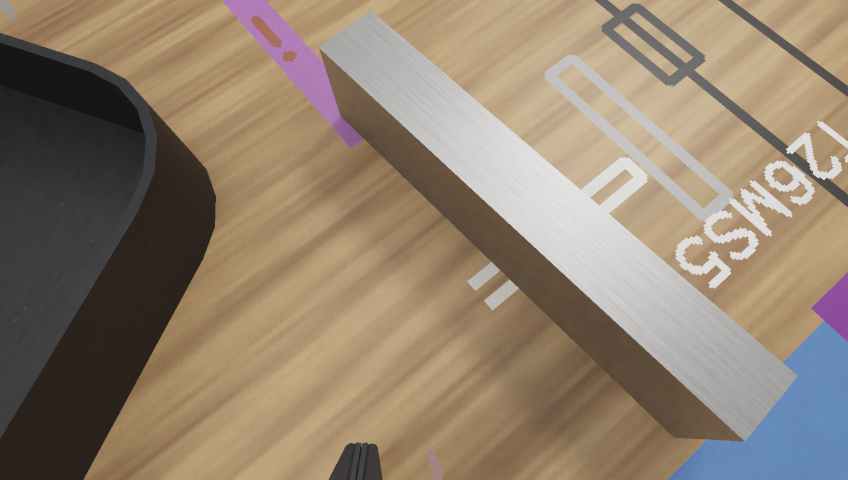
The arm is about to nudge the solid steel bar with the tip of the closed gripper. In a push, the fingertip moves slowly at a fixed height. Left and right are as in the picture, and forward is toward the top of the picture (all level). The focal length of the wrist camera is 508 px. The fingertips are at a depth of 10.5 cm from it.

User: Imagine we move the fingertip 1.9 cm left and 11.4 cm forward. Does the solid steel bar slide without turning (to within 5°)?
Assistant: Yes.

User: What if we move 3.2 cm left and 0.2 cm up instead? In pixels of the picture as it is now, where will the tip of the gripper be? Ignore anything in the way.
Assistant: [206, 450]

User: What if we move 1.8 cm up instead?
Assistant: [348, 454]
